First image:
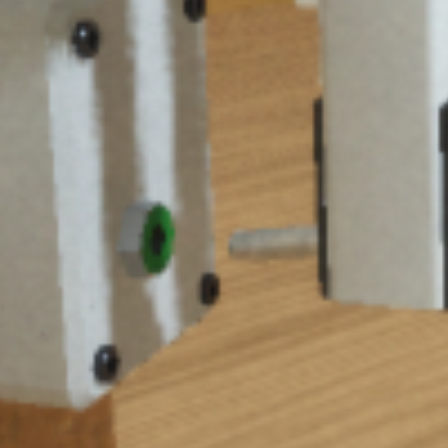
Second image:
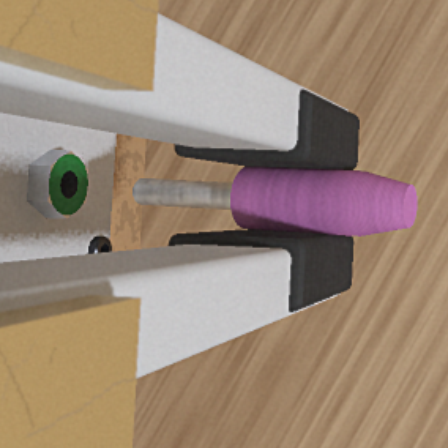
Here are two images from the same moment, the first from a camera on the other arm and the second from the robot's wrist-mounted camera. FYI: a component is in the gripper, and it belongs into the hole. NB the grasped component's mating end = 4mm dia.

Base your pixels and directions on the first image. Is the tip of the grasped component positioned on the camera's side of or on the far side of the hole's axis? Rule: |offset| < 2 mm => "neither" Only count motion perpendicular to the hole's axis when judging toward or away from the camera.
neither
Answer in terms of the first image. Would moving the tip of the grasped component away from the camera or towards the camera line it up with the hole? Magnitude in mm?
away, 0.6 mm
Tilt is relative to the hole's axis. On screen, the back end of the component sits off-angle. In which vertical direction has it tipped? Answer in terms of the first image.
Up
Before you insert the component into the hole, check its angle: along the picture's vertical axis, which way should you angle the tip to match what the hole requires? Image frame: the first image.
Up
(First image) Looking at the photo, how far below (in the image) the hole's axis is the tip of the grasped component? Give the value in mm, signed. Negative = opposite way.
0.1
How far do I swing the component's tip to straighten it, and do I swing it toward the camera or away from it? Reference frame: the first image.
3°, toward the camera
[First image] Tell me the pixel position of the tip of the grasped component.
(233, 247)
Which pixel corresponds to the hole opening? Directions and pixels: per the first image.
(157, 240)
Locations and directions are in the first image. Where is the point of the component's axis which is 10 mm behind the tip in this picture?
(305, 242)
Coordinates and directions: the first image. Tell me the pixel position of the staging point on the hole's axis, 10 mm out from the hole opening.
(228, 245)
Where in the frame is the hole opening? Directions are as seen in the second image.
(68, 184)
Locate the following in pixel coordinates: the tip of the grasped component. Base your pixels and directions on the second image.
(138, 191)
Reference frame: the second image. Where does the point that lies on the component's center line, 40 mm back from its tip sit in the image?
(392, 205)
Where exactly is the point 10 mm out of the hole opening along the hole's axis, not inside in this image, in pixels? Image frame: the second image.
(132, 187)
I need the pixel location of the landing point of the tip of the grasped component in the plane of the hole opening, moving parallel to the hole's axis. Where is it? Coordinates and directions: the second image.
(68, 188)
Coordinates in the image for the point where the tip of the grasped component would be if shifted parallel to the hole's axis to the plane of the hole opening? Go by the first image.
(155, 240)
